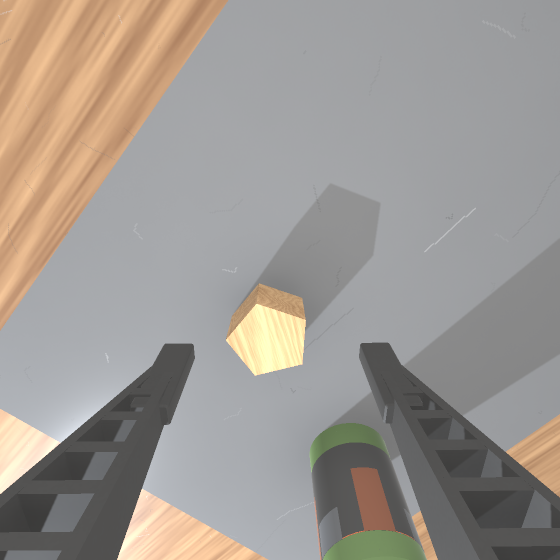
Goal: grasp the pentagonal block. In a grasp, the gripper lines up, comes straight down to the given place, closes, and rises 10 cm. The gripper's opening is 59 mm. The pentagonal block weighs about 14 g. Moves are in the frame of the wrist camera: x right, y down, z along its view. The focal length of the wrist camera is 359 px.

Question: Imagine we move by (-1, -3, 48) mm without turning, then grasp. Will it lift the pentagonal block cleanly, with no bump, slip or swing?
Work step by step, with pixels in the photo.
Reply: Open fingertips: (216, 326) and (336, 325)
Their height above the table: 14 mm
Way in: clear.
The fingers overlap it by 11 mm from their tips.
Width at the pads: 35 mm
Once gripped, the pads press on it head-on.
Weight: about 14 g
Center of mass: (269, 328), 3 mm horizontally from the middle of where it's gripped
The pads can hold that.
Answer: Yes.

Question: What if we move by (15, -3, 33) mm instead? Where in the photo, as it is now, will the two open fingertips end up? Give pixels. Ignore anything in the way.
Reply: (246, 330) and (377, 329)

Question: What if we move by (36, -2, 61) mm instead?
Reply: (289, 325) and (400, 324)

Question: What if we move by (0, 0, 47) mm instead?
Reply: (217, 332) and (338, 331)

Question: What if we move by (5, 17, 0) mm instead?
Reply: (207, 400) and (372, 399)

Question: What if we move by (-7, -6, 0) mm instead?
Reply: (174, 334) and (339, 334)

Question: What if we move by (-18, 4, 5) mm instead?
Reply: (148, 359) and (307, 358)
